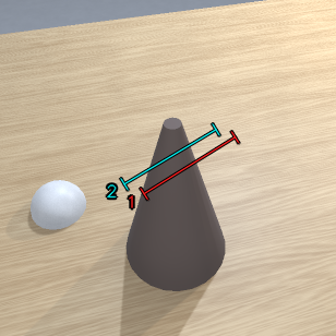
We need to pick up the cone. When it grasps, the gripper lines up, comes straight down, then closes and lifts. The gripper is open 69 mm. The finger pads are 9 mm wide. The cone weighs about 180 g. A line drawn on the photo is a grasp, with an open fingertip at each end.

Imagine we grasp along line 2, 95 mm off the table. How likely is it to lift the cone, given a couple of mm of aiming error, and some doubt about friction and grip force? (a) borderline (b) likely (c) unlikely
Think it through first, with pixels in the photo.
Open fingertips: (124, 184) and (216, 129)
Way in: clear.
The fingers overlap it by 24 mm from their tips.
Width at the pads: 22 mm
Once gripped, the pads press on it about 15° from head-on.
Weight: about 180 g
Center of mass: (175, 217), 1 mm horizontally from the middle of where it's gripped
The pads can hold that.
Answer: b
